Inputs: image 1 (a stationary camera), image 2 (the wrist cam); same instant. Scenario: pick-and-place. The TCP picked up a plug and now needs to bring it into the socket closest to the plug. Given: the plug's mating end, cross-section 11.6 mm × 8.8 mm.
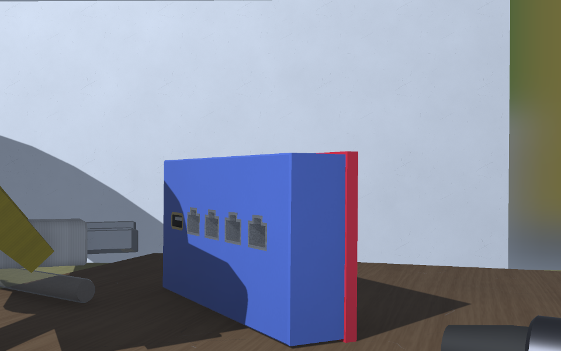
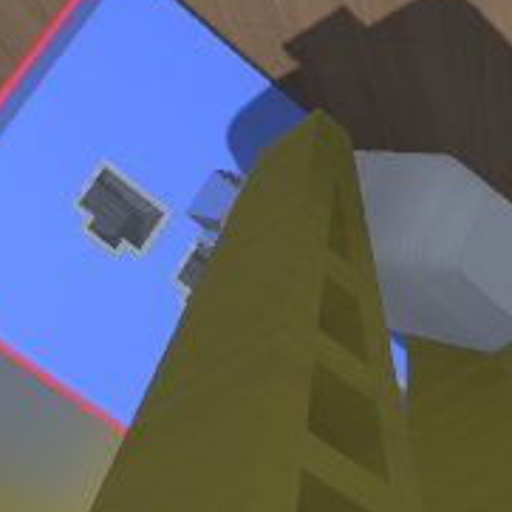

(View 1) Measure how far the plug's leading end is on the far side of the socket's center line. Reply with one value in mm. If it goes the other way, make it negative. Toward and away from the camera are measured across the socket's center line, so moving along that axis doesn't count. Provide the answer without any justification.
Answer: 0

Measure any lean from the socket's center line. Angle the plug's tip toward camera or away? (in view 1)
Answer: away

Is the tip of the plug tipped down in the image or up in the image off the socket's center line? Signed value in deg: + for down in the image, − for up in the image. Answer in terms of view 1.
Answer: 0
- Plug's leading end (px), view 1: [134, 239]
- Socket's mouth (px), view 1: [257, 235]
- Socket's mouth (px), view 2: [122, 208]
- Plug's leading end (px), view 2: [231, 218]
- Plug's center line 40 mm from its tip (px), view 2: [437, 251]
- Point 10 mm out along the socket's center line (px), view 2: [143, 210]
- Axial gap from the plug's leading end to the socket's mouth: 42 mm
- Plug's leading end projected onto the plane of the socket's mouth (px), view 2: [120, 209]
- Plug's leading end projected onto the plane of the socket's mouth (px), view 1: [257, 234]
